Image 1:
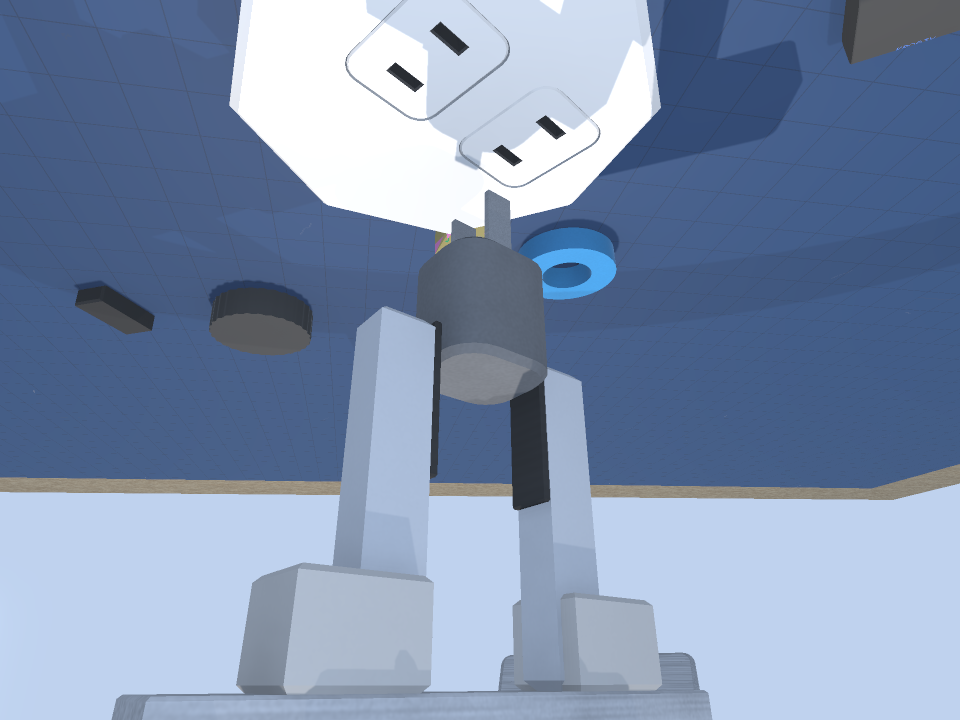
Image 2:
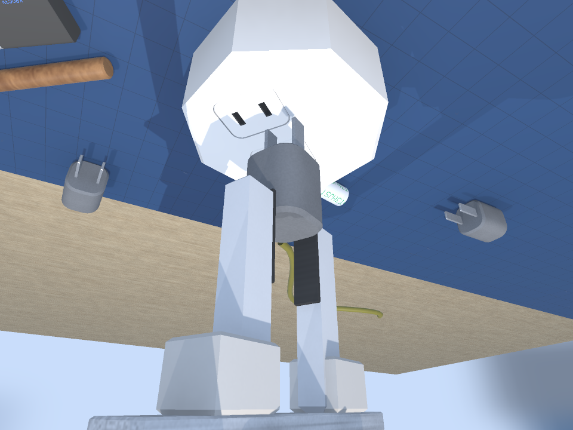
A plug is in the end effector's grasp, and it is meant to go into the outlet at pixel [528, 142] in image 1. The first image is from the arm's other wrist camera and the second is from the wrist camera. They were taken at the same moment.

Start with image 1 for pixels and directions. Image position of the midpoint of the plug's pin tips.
(480, 210)

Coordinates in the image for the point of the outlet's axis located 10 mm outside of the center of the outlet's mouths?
(531, 177)

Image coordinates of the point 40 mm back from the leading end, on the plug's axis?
(480, 362)

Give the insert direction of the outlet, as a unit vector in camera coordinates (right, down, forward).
[-0.03, -0.92, 0.40]

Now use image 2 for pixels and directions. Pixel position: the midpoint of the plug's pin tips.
(284, 127)

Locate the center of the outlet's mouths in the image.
(251, 114)

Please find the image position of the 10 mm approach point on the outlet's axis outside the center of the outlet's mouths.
(250, 131)

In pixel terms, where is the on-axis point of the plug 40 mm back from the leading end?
(283, 217)

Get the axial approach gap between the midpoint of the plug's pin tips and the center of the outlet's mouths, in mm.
12 mm

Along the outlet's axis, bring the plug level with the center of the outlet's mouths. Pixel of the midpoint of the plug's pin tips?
(284, 105)

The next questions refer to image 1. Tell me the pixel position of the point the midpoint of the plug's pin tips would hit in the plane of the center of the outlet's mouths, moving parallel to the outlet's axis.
(478, 169)

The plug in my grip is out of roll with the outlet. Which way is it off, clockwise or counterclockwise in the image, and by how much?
Counterclockwise, by 9°.

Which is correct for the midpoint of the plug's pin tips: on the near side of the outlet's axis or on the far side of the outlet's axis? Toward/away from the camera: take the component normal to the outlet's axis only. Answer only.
far side

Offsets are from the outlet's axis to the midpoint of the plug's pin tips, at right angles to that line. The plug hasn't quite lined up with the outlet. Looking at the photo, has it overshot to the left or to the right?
It has overshot to the left.

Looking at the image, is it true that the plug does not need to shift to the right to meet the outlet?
No

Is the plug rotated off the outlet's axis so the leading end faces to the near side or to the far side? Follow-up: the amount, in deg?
far side, 4 deg

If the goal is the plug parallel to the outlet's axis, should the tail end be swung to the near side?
no

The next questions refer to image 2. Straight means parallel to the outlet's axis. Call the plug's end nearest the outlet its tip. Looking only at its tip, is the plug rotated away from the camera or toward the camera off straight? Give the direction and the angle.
Toward the camera, 4°

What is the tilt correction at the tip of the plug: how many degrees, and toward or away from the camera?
4° away from the camera
